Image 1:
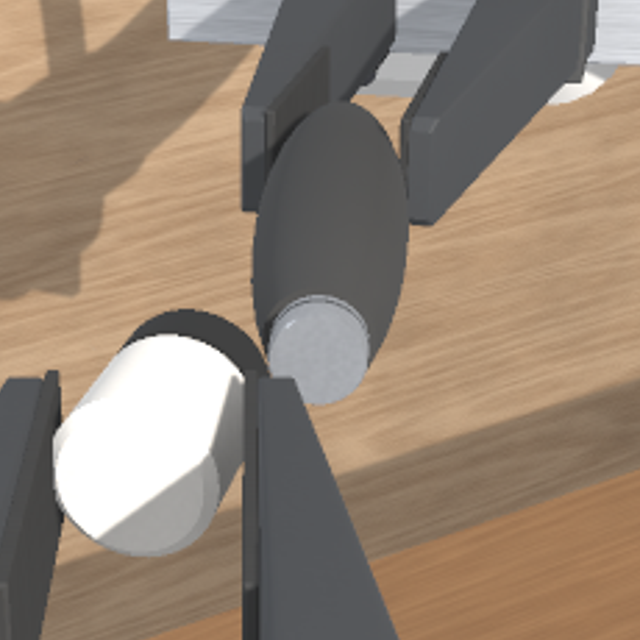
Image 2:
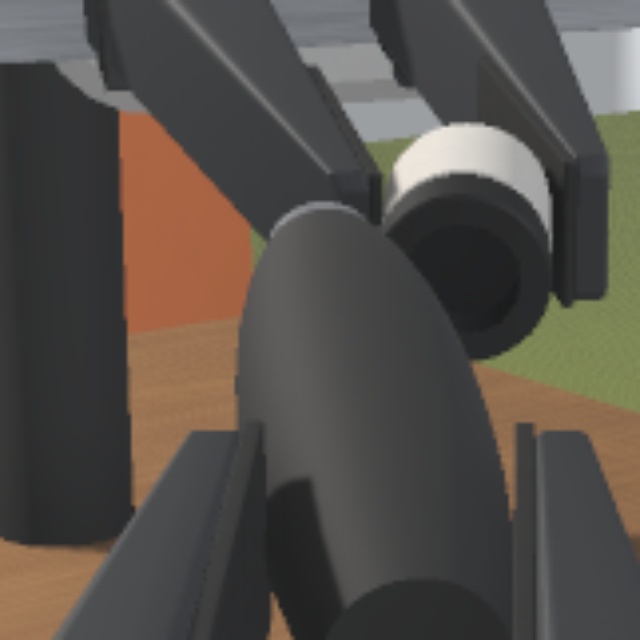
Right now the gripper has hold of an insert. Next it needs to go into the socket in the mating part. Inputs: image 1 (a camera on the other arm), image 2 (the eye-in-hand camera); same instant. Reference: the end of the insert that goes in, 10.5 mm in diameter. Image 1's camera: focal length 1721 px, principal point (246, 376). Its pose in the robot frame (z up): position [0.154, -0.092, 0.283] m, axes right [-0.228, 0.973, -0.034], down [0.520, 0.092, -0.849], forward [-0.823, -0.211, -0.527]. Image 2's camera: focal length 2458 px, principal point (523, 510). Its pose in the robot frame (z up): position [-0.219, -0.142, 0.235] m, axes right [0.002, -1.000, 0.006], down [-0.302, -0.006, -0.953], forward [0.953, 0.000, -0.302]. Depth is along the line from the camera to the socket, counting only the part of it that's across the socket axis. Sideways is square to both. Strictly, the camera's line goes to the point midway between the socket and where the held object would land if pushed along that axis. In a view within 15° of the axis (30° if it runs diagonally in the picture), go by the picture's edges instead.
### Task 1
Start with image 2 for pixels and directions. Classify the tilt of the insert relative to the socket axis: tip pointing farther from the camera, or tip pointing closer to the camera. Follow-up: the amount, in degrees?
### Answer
farther, 2 degrees

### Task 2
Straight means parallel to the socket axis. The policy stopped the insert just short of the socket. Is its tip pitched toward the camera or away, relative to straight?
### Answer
Its tip is pitched away from the camera.

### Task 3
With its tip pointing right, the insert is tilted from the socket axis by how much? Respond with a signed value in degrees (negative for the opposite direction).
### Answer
-8

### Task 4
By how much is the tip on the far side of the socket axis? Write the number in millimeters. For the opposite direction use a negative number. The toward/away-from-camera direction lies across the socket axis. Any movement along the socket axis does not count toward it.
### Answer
-1

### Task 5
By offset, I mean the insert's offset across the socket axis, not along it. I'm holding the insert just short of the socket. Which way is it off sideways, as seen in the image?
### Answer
Left.

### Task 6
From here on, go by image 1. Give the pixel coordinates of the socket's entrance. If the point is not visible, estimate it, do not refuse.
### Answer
(195, 381)

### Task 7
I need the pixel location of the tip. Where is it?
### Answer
(317, 361)

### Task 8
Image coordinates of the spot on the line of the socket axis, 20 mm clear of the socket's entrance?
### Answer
(239, 312)

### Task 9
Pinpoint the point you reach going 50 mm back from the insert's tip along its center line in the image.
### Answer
(334, 206)

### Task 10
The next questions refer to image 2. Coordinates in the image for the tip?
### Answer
(322, 253)

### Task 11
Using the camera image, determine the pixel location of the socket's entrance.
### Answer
(462, 280)

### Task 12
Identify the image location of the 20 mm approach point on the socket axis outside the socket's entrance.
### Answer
(456, 361)

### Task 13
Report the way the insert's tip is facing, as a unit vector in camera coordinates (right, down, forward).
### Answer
[-0.15, -0.42, 0.89]

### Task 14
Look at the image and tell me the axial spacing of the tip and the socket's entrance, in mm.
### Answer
1 mm

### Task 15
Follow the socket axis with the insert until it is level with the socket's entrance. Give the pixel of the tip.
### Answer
(323, 249)

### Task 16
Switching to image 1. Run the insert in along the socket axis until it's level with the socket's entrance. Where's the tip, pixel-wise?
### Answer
(314, 366)
